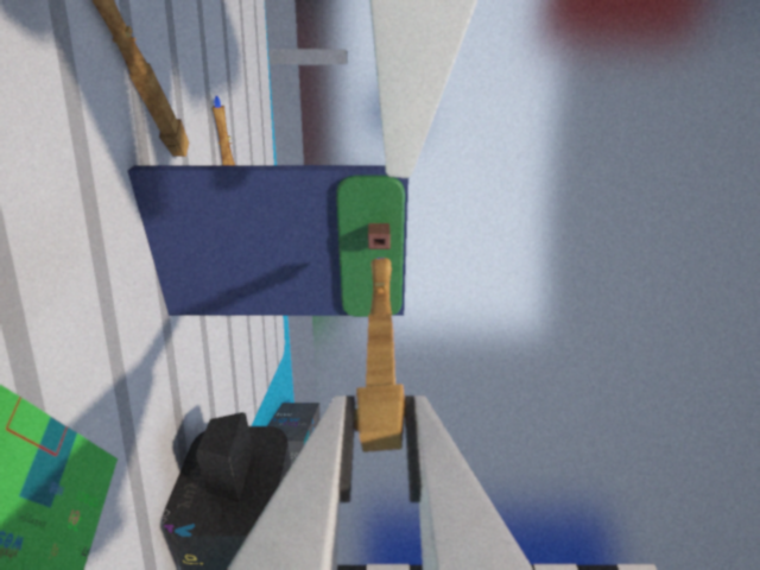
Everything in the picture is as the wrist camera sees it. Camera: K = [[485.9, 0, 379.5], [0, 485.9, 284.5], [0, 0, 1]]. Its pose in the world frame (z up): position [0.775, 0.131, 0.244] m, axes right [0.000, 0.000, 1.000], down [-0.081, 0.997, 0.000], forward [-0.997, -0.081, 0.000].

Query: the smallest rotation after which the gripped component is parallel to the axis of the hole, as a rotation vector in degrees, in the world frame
[0, 0, 0]

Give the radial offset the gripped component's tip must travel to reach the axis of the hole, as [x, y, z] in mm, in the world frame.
[1.0, -1.4, -0.7]

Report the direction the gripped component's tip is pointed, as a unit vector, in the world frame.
[-0.80, -0.60, 0.00]

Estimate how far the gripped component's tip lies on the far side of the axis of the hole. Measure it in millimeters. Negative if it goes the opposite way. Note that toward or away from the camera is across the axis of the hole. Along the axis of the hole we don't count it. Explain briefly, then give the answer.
Tip at (381, 258), hole at (379, 241)
Gap along the axis ≈ 9.5 mm
Pushed straight in, it lands at (381, 246)
Its miss has a component of 4.2 px further from the camera
Scale that way ≈ 2.44 px/mm
Offset = 4.2 / 2.44 = 1.7 mm
Answer: 1.7

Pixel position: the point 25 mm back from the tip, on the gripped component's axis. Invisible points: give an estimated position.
(381, 298)

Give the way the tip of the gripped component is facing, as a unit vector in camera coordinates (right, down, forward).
[0.00, -0.53, 0.85]

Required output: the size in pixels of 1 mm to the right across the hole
2.7

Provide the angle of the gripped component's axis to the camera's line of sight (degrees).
29

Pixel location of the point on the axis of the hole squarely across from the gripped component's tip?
(379, 254)
